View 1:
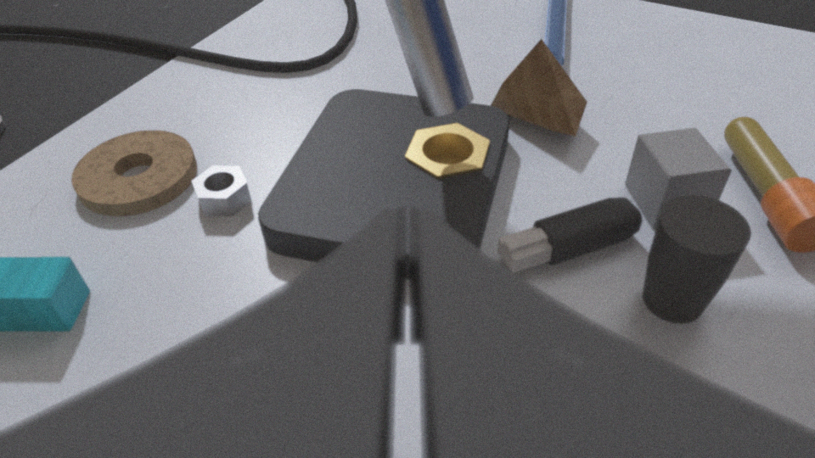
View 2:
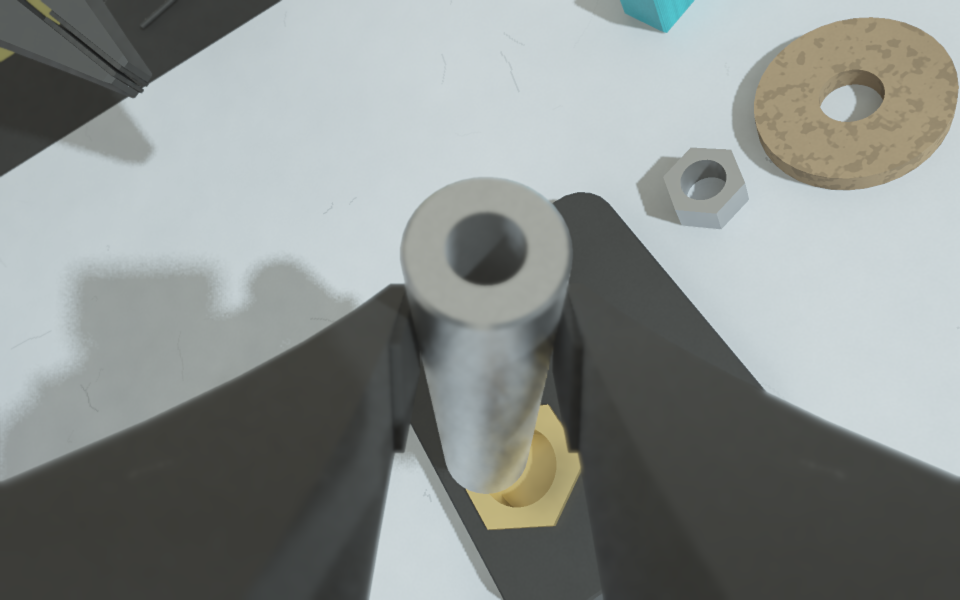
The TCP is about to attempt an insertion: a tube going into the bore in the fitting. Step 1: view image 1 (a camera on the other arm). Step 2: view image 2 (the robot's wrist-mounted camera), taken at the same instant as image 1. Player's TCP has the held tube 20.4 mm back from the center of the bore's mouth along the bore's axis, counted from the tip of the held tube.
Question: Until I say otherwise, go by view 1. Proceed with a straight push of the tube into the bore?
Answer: No. Tilt the tube's tail end 18° right and 15° to the near side, pivoting on its leading end. Then guide it straight in.
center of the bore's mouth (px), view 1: (447, 148)
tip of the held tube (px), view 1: (448, 105)
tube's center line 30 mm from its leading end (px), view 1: (423, 27)
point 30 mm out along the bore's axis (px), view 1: (448, 82)
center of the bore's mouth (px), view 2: (518, 466)
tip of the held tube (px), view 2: (486, 451)
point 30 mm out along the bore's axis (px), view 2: (470, 444)
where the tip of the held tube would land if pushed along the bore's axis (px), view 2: (517, 465)
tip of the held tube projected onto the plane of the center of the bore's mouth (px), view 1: (447, 148)
